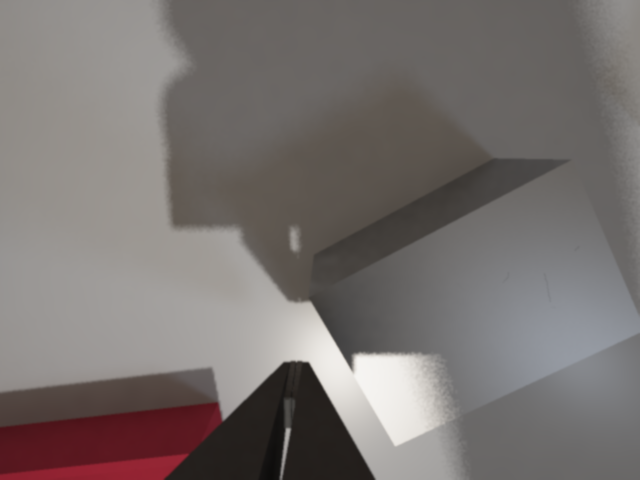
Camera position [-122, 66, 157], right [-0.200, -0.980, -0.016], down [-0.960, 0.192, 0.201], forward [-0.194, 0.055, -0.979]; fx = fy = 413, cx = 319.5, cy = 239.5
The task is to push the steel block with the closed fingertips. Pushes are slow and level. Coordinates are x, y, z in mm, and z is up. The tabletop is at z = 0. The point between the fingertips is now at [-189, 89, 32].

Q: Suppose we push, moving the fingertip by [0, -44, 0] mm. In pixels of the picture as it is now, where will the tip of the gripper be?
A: [430, 348]

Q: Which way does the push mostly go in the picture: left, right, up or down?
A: right

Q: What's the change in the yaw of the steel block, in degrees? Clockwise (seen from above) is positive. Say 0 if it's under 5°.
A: -16
